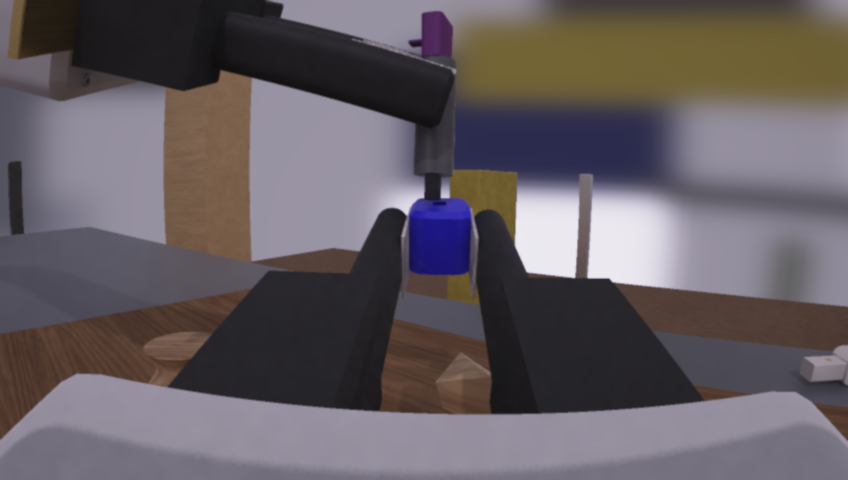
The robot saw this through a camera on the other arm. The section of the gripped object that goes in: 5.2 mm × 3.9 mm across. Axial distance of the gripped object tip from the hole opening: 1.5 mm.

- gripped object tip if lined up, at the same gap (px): x=439, y=198
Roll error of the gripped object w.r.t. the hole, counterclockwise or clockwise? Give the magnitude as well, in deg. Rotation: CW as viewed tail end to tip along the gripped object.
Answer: Unclear from this view: probably between 30.0° clockwise and 2.0° clockwise. I'd look again from closer, or from another side.
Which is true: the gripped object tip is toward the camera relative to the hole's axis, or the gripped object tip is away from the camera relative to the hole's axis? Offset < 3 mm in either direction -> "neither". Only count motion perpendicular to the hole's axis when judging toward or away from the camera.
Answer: neither
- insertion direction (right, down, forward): [-0.01, 0.95, 0.30]
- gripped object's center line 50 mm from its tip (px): x=437, y=47
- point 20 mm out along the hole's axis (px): x=440, y=139
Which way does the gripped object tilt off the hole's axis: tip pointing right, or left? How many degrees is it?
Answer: left, 0.8°
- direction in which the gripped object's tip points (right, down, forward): [-0.03, 1.00, 0.03]
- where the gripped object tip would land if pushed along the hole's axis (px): x=432, y=204
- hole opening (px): x=439, y=203
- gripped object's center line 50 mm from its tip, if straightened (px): x=434, y=36
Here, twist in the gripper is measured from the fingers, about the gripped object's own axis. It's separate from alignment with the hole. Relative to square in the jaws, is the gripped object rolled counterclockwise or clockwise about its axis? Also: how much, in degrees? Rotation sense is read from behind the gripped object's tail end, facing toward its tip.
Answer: Can't tell exactly from this view: somewhere between 37.0° clockwise and 9.0° clockwise. I'd look again from closer, or from another side.
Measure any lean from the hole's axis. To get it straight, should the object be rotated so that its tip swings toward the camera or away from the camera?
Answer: Away from the camera
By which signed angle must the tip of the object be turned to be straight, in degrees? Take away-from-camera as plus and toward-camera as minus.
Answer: +15.7°
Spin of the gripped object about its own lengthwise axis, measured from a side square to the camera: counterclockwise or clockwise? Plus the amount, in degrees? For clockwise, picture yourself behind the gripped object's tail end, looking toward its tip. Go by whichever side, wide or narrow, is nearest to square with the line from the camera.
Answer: Can't tell exactly from this view: somewhere between 28.0° clockwise and 0.0°. A closer look or another angle would help.
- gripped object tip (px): x=432, y=200
